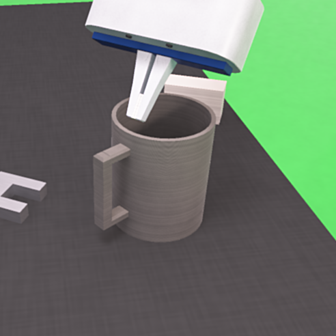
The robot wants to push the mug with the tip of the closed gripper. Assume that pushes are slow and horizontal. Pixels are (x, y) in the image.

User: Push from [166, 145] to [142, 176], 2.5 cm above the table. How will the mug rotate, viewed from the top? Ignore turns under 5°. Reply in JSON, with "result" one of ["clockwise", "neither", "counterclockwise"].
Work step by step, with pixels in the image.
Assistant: In the image, it goes mostly down.
The center of mass is at [154, 175]. Projected to the push's height, it's at [153, 192].
The push's line passes left of the center of mass.
Pushing down, left of the center of mass, turns it counterclockwise.
Answer: {"result": "counterclockwise"}
